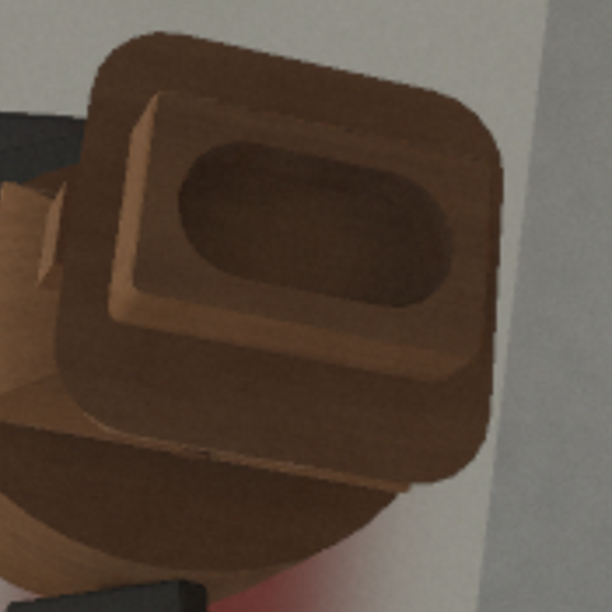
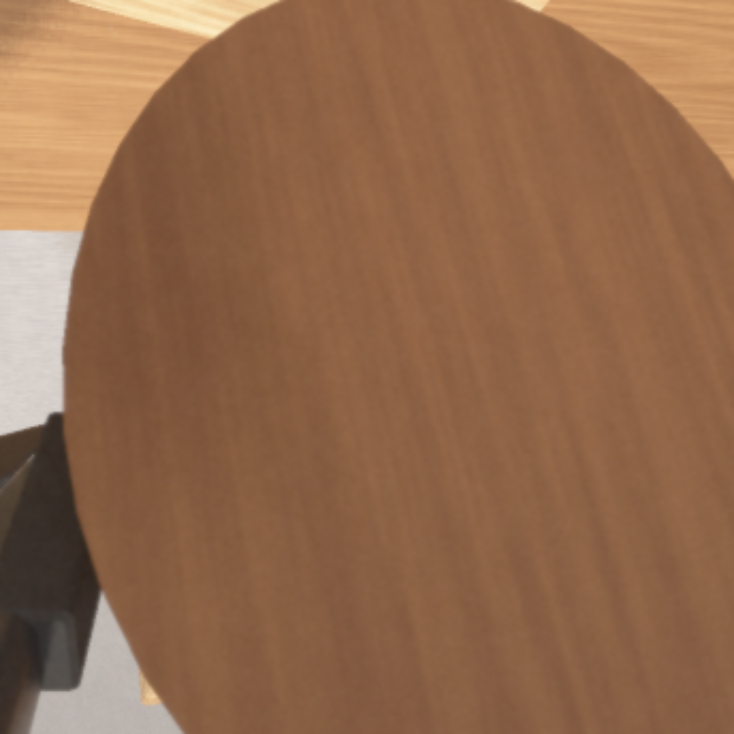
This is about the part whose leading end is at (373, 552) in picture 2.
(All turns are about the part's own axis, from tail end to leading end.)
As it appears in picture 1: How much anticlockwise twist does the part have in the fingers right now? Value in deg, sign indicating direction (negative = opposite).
-12

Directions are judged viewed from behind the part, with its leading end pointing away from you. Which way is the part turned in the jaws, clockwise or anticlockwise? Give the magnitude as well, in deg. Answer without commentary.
anticlockwise, 12 deg

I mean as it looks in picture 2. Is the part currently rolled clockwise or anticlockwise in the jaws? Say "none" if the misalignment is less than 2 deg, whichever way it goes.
anticlockwise
